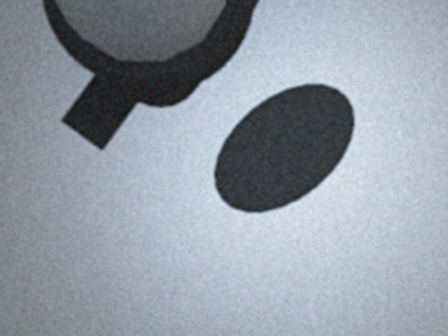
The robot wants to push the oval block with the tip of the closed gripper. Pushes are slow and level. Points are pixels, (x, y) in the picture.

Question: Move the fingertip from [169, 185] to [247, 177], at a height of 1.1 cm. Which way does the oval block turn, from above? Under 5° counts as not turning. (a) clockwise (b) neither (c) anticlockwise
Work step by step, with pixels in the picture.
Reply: In the picture, it goes mostly right.
The center of mass is at [284, 148].
The push's line passes below the center of mass.
Pushing right, below the center of mass, turns it counterclockwise.
Answer: c
